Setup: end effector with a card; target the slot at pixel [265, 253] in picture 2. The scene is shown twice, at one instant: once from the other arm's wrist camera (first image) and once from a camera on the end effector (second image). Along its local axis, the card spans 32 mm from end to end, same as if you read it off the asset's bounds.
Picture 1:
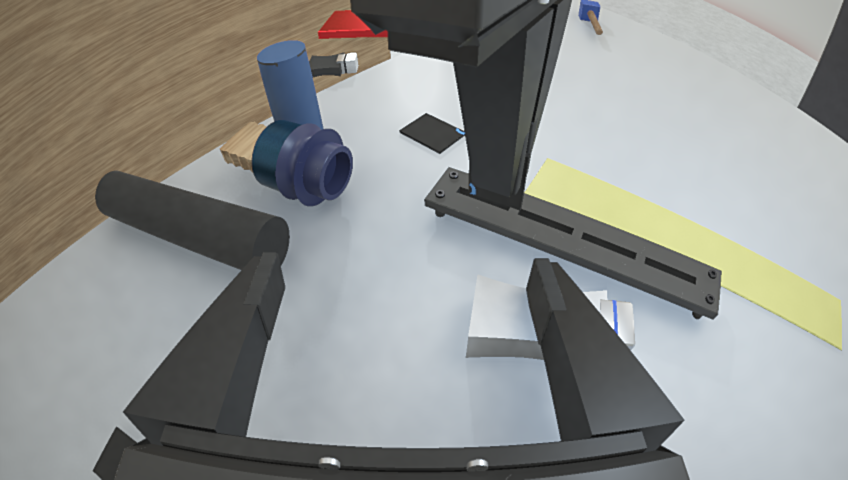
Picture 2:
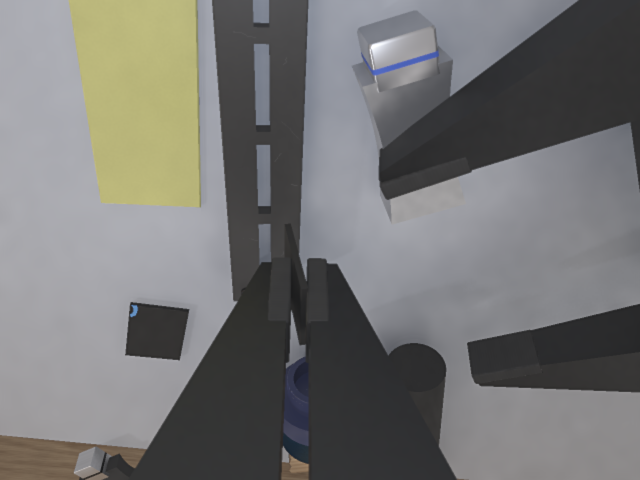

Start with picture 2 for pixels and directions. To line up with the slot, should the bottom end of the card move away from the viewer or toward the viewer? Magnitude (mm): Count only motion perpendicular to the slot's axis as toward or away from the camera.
7.5 mm away
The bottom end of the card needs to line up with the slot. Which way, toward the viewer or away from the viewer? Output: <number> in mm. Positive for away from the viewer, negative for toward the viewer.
7.5
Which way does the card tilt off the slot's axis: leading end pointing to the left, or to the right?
left
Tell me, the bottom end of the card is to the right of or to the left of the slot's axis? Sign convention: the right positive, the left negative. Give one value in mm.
7.9
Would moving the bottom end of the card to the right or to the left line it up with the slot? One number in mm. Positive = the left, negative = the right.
7.9
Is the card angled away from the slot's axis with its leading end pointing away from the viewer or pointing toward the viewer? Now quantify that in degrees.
0 degrees
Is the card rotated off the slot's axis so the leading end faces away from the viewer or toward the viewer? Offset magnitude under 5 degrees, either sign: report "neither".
neither
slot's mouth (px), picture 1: (483, 198)
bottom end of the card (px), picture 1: (495, 200)
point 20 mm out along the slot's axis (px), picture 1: (486, 165)
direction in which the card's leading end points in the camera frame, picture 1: [0.08, 0.57, 0.82]
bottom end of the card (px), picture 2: (287, 251)
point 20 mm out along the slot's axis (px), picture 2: (266, 290)
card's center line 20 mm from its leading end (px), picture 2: (296, 290)
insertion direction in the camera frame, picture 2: [-0.11, -0.60, 0.79]
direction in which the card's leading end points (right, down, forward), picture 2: [-0.20, -0.60, 0.78]
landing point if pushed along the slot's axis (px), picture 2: (285, 235)
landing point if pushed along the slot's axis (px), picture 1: (493, 214)
